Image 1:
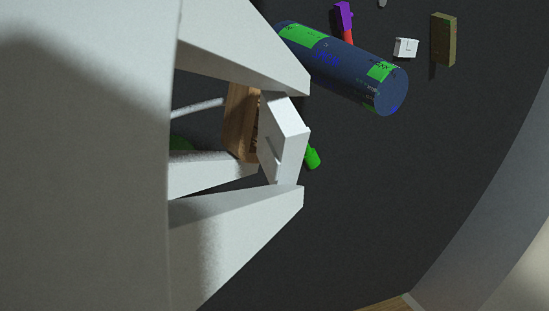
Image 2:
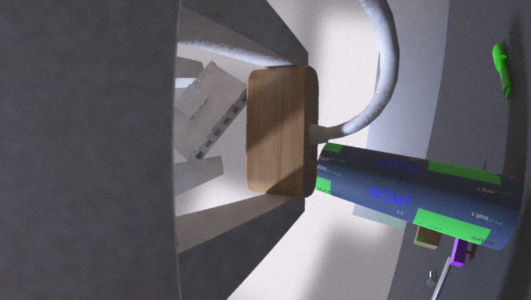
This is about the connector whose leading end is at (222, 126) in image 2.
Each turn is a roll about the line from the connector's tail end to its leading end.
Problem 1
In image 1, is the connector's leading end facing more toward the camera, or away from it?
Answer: away

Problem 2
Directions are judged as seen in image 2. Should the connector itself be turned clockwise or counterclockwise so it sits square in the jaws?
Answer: counterclockwise

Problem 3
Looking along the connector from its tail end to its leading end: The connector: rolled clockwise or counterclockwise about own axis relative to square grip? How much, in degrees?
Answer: counterclockwise, 24 deg

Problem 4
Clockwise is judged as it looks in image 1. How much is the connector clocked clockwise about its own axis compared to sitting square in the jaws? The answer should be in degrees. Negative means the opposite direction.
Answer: -24

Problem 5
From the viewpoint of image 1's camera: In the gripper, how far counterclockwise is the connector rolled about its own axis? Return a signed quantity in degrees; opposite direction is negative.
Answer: +24
